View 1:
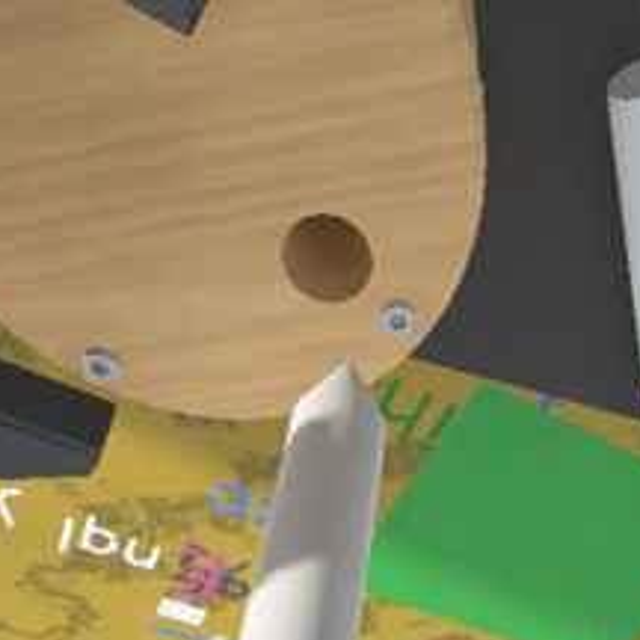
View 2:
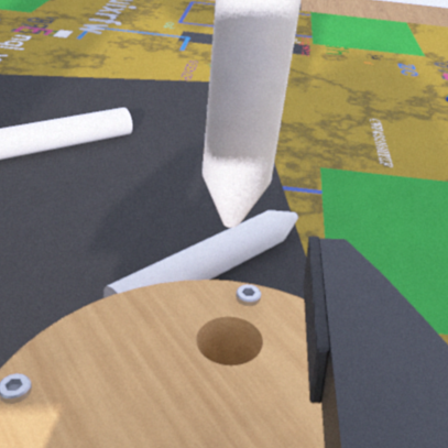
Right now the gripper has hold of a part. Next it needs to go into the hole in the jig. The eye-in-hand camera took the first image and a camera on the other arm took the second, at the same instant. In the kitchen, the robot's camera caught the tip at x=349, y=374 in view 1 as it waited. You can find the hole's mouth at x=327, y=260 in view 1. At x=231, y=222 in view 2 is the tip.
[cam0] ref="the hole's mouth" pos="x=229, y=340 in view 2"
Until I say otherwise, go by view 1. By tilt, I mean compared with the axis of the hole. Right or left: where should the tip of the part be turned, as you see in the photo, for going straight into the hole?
left
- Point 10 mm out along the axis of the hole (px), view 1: x=324, y=291
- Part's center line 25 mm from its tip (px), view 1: x=329, y=478
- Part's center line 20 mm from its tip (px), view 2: x=240, y=148
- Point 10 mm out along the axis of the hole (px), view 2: x=232, y=310
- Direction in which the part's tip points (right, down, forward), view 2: [-0.13, 0.78, 0.61]
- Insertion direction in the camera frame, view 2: [-0.09, 0.83, 0.55]
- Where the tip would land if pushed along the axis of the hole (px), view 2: x=222, y=325
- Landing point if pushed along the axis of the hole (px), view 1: x=355, y=262
